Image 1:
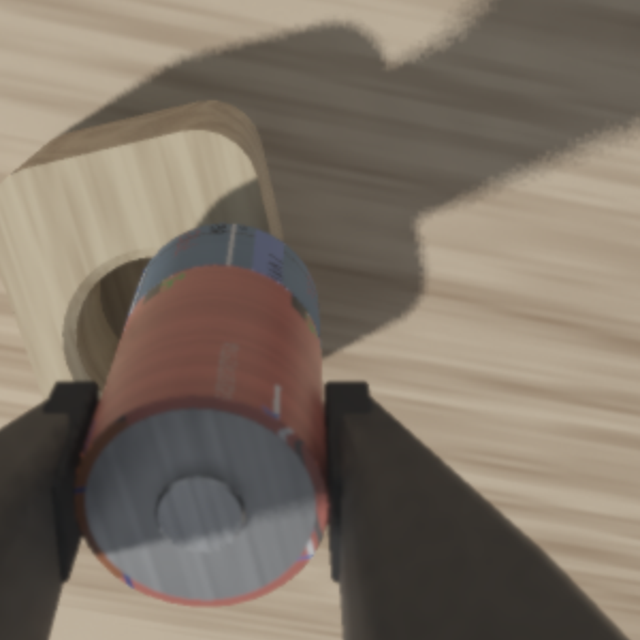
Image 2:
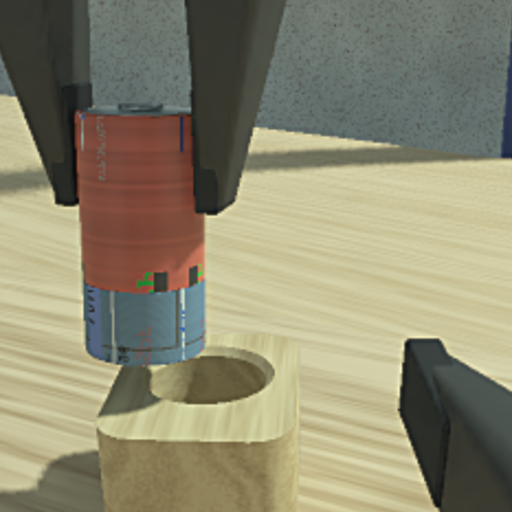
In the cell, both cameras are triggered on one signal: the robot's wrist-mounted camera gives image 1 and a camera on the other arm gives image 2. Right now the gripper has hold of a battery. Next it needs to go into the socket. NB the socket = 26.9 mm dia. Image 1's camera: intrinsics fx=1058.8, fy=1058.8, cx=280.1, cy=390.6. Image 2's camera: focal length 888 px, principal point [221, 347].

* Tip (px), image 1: [227, 309]
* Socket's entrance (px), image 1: [161, 344]
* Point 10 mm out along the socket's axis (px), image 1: [154, 368]
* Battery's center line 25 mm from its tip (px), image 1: [216, 392]
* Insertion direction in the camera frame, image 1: [0.00, -0.39, 0.92]
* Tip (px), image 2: [145, 346]
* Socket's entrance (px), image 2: [207, 373]
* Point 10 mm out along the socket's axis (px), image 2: [205, 332]
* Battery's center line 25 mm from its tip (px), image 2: [143, 233]
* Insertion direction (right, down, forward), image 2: [0.03, 0.91, 0.41]
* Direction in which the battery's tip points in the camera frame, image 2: [-0.01, 0.95, 0.33]
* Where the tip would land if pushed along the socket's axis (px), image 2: [148, 384]
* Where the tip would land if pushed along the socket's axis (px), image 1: [230, 290]
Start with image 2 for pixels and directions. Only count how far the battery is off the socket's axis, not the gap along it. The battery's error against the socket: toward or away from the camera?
Toward
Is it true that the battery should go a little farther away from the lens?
Yes
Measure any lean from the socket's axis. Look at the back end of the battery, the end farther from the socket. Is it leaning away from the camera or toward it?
Away
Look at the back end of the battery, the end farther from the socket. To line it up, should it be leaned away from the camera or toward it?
Toward it
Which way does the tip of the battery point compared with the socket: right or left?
Left
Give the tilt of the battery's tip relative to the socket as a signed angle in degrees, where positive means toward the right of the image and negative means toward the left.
-2.7°
